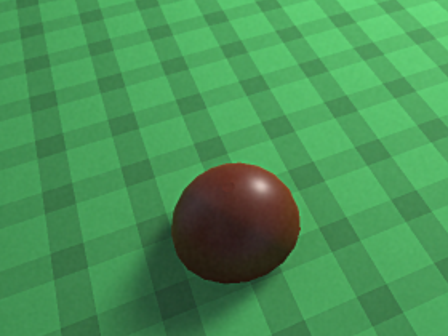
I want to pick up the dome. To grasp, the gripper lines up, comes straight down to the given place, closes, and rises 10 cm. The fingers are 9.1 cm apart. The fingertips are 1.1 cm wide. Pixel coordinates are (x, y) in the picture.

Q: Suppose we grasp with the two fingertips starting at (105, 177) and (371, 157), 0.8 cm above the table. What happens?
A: It slips out as the fingers close.
